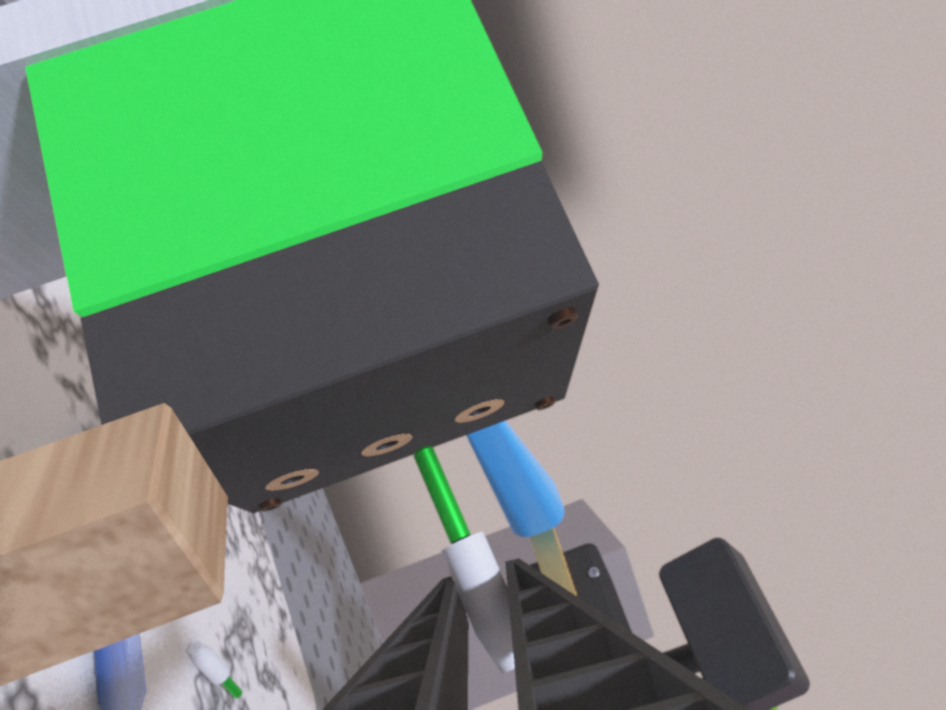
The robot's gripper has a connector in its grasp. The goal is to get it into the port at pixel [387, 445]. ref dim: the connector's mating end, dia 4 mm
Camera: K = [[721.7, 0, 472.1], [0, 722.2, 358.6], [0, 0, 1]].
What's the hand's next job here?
Swing the connector's back end 4° to the left, pivoting on its tip. Shift the connector 6 mm to the left and 6 mm further from the camera. Then push it straight in.

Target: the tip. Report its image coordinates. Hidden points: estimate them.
(422, 449)

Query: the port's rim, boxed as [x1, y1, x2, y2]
[375, 440, 398, 450]

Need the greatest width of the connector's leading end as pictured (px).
15

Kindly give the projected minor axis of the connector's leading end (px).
3

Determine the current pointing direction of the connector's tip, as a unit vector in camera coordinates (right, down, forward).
[-0.41, -0.87, 0.29]

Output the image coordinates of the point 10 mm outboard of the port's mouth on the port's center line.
(403, 494)

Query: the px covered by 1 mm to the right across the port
5.3

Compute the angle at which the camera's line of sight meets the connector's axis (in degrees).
78

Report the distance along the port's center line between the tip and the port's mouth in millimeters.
4 mm

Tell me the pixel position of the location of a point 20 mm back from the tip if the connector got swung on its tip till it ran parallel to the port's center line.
(459, 555)

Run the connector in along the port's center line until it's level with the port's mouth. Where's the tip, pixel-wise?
(414, 426)
